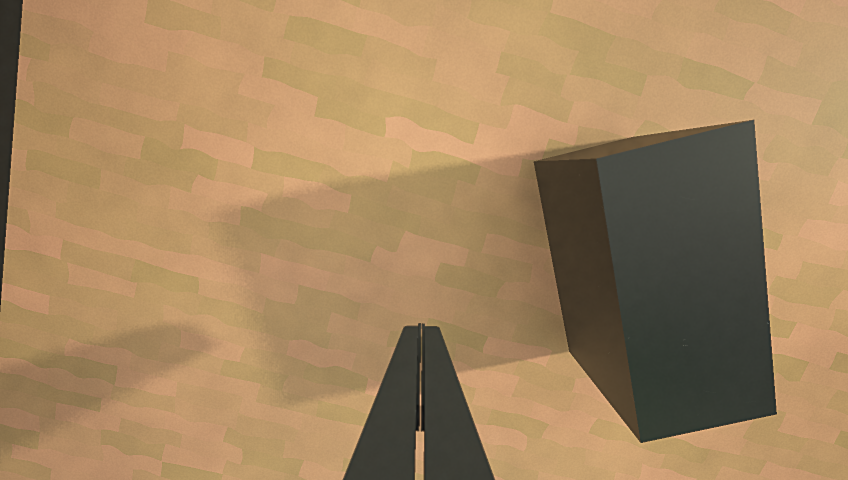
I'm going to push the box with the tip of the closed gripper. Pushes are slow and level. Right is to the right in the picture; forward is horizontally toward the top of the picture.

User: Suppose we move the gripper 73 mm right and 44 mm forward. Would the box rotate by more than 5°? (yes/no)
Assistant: yes

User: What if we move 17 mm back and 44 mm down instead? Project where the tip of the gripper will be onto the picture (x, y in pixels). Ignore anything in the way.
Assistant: (422, 329)

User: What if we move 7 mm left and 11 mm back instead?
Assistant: (400, 368)

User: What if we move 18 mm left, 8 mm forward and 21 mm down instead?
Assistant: (374, 293)
